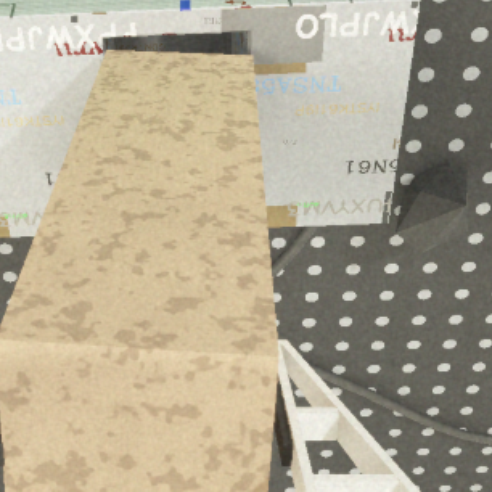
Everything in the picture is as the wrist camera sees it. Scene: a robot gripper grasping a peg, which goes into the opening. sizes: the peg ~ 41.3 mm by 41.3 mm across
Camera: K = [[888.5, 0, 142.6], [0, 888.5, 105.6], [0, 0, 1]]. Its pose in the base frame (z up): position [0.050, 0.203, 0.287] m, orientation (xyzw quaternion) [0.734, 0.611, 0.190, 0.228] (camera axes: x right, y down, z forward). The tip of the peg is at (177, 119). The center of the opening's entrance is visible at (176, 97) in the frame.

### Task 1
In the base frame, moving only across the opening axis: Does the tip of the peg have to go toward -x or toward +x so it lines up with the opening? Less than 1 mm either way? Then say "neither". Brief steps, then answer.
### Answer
Move to the right ≈ 0.1 mm, along [0.11, 0.99, 0.00]
Move further from the camera ≈ -1.7 mm, along [0.99, -0.11, 0.00]
x: 0.1 × 0.11 + -1.7 × 0.99 = -1.7 mm
Final answer: -x
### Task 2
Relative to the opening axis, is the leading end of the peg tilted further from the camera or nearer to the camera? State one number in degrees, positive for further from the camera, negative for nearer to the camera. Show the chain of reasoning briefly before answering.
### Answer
If it were straight, the peg would be seen about 36° from end-on
It's seen about 23° from end-on
Its tail end leans 36 - 23 = 13° nearer to the camera, so its leading end points further from the camera
Final answer: +13
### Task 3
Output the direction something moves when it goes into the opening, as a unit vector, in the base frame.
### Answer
[0.00, 0.00, -1.00]
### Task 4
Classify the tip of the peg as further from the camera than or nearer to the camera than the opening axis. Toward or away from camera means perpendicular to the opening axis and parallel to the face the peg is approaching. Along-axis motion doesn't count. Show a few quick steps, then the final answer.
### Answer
Leading end at (177, 119), opening at (176, 97)
Gap along the axis ≈ 9.4 mm
Pushed straight in, it lands at (176, 101)
Its miss has a component of 4.6 px further from the camera
Scale that way ≈ 2.76 px/mm
Offset = 4.6 / 2.76 = 1.7 mm
Final answer: further
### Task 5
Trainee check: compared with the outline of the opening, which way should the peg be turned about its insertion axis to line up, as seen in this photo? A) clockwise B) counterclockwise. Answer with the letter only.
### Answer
B
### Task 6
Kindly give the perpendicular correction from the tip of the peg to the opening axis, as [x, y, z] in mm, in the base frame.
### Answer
[-1.7, 0.3, 0.0]
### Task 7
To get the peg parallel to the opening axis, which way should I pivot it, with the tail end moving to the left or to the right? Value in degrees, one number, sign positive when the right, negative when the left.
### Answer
+4
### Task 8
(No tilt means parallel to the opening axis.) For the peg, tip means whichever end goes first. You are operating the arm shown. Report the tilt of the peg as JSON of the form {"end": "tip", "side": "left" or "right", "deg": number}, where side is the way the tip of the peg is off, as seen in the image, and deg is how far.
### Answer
{"end": "tip", "side": "right", "deg": 4}
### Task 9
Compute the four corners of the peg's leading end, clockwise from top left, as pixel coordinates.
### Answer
(106, 50), (252, 55), (245, 186), (107, 179)
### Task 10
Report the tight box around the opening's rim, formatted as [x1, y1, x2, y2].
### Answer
[101, 33, 248, 155]
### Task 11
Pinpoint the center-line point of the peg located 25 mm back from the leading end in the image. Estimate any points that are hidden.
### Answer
(172, 156)
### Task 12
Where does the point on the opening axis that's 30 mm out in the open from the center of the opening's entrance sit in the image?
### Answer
(180, 158)
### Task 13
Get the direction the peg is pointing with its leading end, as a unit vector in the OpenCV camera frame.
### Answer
[0.09, -0.38, 0.92]
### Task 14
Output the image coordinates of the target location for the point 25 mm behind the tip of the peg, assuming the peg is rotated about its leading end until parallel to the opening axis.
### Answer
(180, 173)
